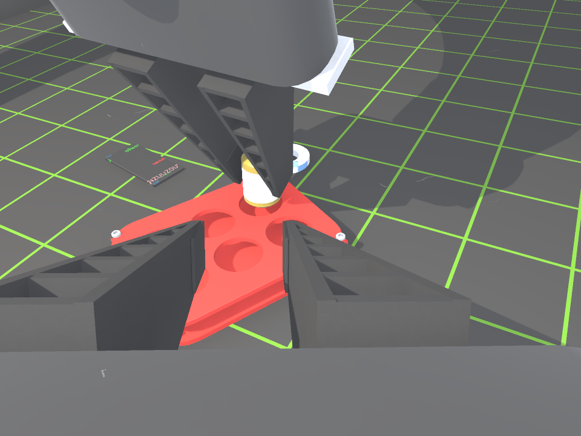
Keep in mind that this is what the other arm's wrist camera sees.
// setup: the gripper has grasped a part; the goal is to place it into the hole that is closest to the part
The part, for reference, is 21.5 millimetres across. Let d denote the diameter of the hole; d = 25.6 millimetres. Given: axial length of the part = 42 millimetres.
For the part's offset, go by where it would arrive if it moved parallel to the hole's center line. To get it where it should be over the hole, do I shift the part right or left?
left
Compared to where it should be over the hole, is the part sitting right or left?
right
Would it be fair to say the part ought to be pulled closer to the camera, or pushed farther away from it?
pulled
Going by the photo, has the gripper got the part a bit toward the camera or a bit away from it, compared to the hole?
A bit away from the camera, 1.6 mm.
